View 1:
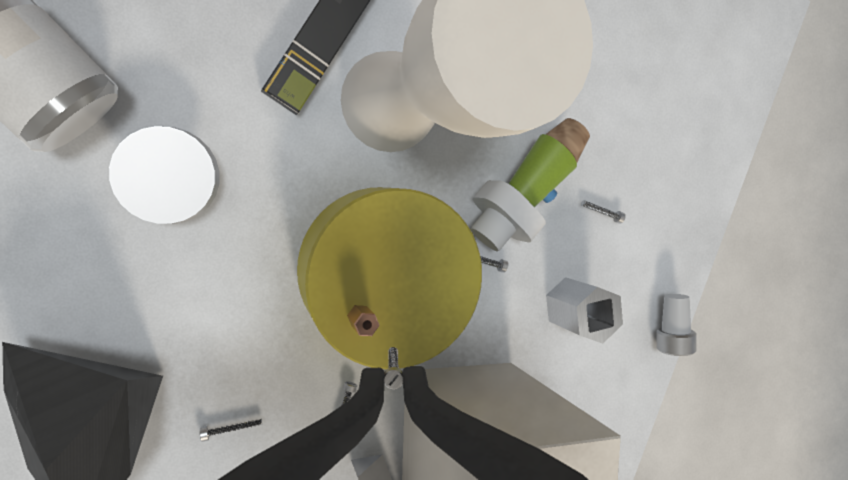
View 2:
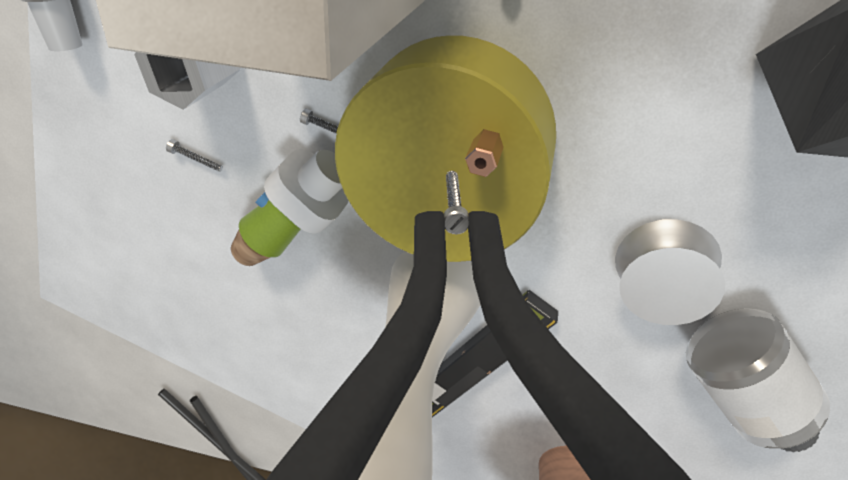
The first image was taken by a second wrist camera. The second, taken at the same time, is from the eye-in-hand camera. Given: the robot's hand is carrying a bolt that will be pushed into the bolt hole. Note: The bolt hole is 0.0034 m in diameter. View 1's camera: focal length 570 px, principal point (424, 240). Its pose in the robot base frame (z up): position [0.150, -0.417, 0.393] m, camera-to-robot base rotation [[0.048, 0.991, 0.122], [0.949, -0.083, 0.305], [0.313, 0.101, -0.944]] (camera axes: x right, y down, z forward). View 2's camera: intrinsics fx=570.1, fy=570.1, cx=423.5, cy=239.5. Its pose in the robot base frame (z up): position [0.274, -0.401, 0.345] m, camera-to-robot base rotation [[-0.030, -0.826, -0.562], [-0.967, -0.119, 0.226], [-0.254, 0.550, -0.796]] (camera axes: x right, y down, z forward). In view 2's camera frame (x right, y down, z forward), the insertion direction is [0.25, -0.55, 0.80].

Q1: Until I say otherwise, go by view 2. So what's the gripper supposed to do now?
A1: Tilt the bolt's rear end 13° left and 7° to the far side, pivoting on its tip. Move the bolt 5.6 mm right and 3.0 mm to the far side. Then slide it straight in.
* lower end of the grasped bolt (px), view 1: (393, 351)
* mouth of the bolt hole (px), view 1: (367, 325)
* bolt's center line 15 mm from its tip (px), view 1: (393, 368)
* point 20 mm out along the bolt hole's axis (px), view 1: (381, 340)
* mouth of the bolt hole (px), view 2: (480, 163)
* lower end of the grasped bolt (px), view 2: (451, 176)
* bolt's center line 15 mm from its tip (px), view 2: (454, 205)
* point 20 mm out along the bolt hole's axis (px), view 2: (466, 199)
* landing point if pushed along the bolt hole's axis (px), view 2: (465, 146)
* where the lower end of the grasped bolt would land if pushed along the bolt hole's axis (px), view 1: (379, 336)
